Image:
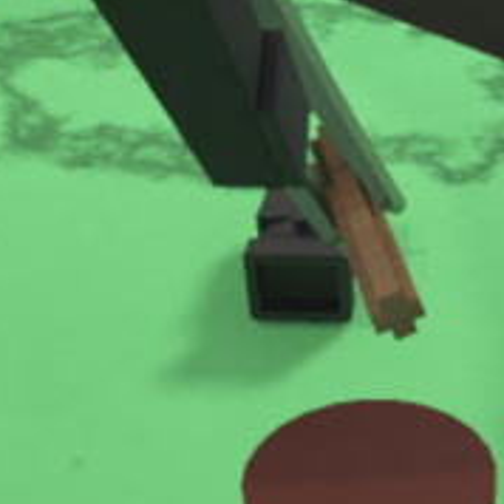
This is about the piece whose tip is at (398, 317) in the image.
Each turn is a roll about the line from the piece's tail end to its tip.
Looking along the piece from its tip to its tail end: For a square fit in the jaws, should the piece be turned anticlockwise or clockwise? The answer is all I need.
Anticlockwise

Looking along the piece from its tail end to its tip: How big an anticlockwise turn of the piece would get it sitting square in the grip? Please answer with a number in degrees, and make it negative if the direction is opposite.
-16

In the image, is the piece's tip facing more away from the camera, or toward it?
Toward
